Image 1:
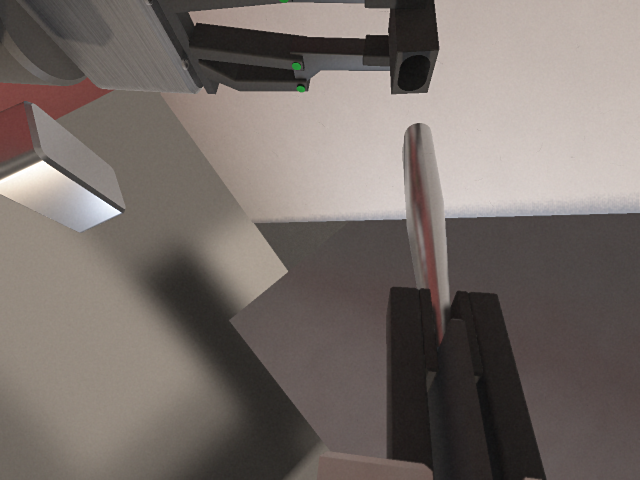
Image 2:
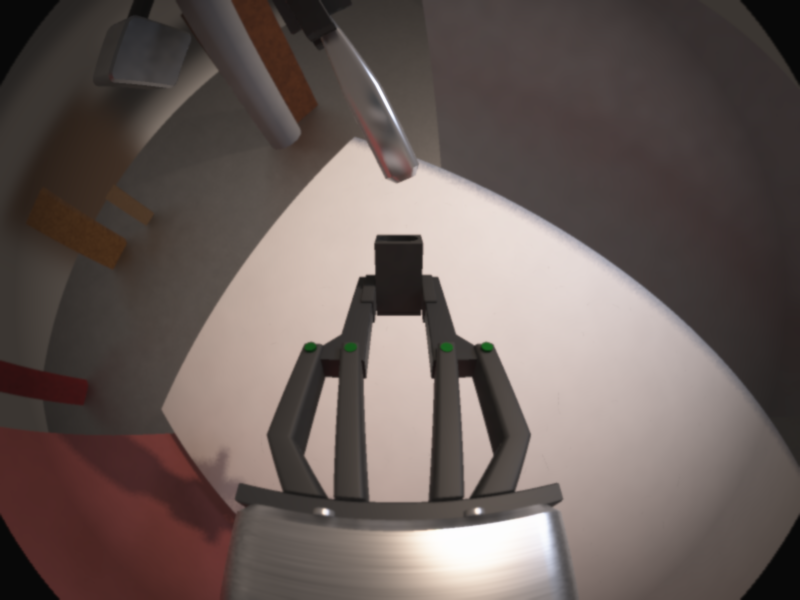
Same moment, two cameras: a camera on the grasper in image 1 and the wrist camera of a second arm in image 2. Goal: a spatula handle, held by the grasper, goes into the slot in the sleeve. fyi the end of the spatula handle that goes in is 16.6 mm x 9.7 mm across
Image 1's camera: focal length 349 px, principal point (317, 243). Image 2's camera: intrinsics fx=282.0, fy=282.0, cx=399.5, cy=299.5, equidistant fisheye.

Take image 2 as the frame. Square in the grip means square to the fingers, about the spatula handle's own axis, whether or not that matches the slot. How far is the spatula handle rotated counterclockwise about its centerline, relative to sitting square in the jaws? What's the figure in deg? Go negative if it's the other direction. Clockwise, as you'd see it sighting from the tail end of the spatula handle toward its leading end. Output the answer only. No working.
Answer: 0

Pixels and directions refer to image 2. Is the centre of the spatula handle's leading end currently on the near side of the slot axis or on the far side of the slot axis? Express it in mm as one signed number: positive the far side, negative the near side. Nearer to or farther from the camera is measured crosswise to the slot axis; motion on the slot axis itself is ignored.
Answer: -0.2

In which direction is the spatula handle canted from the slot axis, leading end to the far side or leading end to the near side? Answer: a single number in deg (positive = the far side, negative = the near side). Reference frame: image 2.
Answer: 4

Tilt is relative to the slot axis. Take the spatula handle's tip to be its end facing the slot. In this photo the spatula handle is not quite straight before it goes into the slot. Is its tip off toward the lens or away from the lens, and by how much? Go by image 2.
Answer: Away from the lens, 4°

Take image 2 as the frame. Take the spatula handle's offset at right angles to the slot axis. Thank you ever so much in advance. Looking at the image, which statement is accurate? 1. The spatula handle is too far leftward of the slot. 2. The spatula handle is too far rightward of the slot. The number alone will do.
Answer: 2

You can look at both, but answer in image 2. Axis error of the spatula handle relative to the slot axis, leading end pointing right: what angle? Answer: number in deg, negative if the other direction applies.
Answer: 25
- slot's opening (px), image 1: (413, 74)
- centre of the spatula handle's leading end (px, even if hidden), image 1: (415, 137)
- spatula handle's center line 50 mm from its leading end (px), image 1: (426, 228)
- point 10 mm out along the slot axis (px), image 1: (414, 94)
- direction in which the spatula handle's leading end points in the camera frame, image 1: [0.13, -0.72, 0.68]
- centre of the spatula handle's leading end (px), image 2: (405, 179)
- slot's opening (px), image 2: (398, 238)
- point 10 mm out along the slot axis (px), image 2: (398, 217)
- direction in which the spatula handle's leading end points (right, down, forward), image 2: [0.41, 0.77, 0.48]
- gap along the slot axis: 28.0 mm
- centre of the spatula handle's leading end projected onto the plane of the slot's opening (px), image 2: (405, 238)
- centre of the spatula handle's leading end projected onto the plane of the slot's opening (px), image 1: (411, 80)

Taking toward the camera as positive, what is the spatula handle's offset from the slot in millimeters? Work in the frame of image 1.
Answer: -3.0 mm

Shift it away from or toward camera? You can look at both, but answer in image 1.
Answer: Toward
